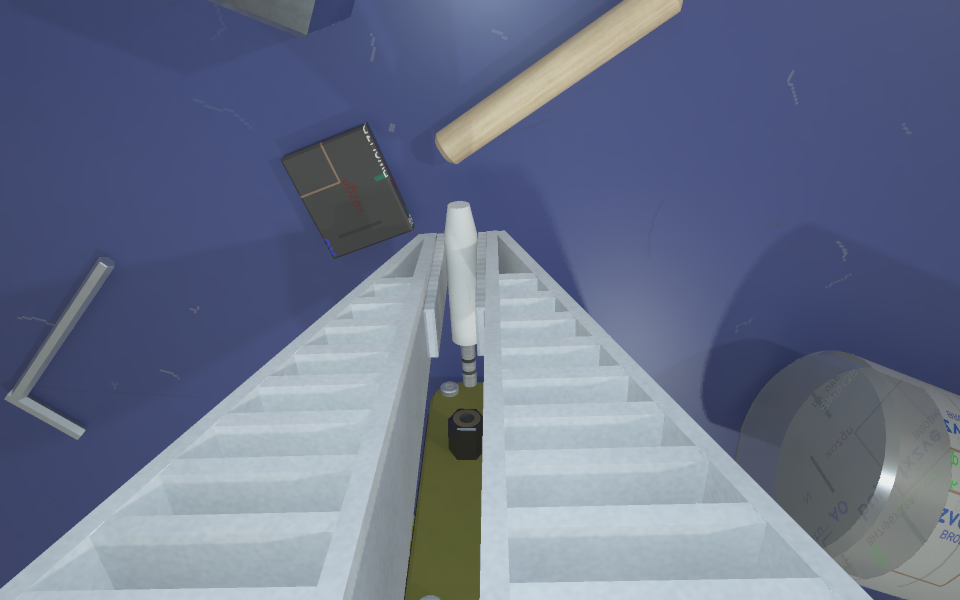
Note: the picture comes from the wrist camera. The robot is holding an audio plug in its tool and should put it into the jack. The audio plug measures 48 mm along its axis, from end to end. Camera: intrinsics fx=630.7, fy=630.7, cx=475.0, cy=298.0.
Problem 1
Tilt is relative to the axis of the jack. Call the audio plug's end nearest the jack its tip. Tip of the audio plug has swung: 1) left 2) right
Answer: 2
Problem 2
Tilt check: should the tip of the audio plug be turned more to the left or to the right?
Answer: left
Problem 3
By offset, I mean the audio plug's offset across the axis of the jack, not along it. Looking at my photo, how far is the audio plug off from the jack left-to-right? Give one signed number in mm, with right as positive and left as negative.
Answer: +1.0 mm
